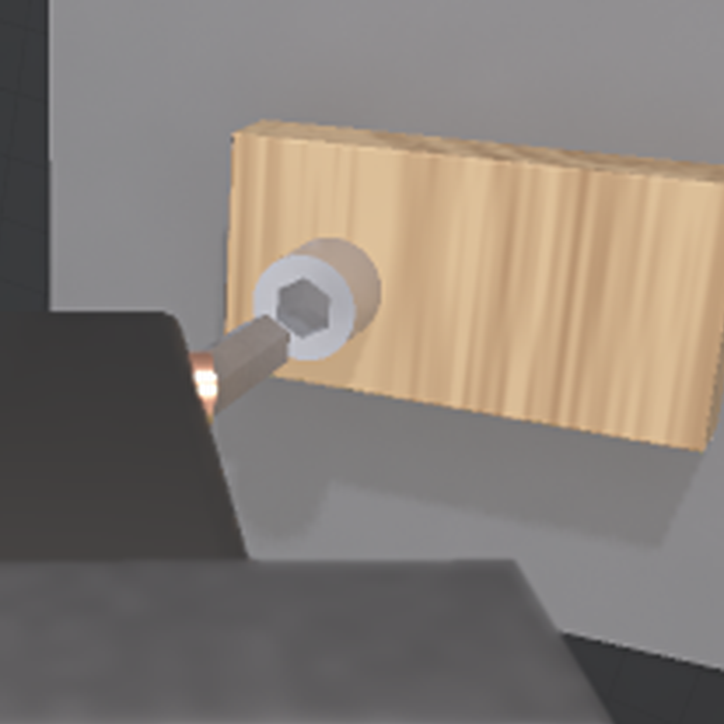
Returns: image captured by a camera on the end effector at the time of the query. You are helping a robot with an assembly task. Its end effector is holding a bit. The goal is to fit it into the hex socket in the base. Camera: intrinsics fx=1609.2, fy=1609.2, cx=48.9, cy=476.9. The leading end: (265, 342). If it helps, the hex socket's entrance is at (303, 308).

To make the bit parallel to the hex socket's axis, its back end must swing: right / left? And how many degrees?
left, 2 degrees
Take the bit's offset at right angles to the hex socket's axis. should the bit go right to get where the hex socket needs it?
yes
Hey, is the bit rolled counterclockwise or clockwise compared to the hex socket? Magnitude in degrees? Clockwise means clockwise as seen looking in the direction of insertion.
0 degrees
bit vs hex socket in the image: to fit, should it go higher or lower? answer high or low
high
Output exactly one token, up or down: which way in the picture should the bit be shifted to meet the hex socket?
up
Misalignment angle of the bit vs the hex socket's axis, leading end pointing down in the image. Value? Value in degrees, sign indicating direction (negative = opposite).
2
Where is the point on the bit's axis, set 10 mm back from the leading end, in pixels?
(232, 364)
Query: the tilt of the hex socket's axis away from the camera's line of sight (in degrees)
27 degrees
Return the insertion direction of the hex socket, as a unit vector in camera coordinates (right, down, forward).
[0.50, -0.35, 0.79]
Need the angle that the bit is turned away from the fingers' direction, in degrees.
28 degrees
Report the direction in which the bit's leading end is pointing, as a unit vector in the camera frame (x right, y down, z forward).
[0.47, -0.32, 0.82]
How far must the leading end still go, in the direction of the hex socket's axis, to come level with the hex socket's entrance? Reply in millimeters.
8.8 mm
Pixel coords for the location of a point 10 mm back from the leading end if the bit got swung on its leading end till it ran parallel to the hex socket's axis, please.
(229, 367)
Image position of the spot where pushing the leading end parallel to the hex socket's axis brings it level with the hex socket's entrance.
(294, 321)
